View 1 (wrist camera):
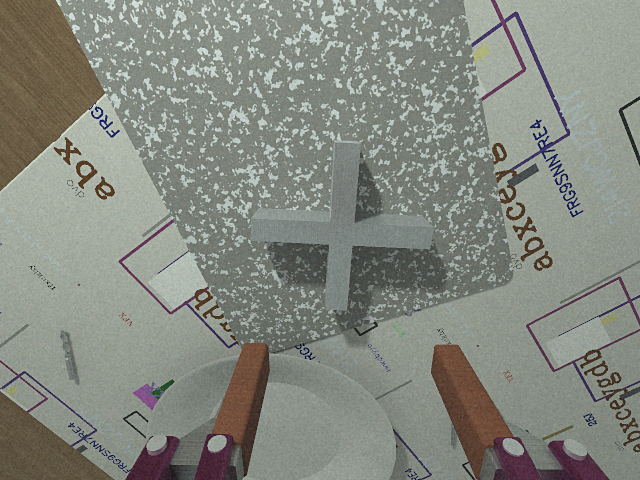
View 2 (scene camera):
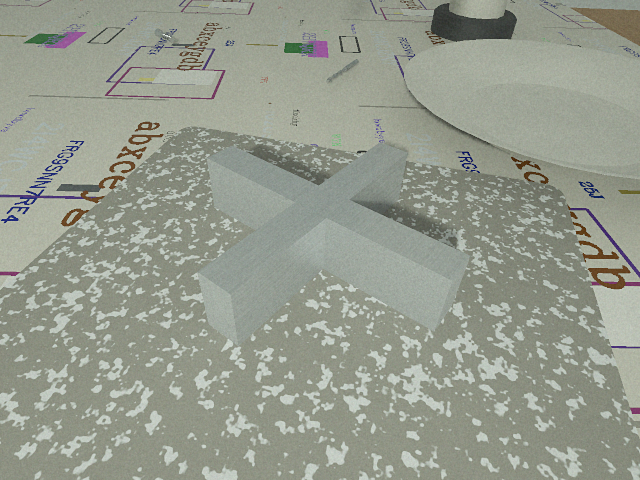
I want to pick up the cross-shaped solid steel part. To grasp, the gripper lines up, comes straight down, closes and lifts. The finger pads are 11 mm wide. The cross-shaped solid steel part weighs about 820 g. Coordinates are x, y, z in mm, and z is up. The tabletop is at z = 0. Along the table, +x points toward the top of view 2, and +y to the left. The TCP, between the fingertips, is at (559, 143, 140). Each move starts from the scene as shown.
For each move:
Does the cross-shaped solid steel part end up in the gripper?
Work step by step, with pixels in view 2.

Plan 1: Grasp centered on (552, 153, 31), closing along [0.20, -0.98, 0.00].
Open fingertips: (244, 199) and (388, 187)
Their height above the table: 31 mm
Way in: clear.
Between the pads: nothing. They close 2 mm short of it.
Answer: No

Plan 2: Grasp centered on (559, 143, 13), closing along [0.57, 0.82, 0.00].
Open fingertips: (286, 193) and (398, 244)
Their height above the table: 13 mm
Way in: a finger hits the cross-shaped solid steel part at (399, 224).
Answer: No
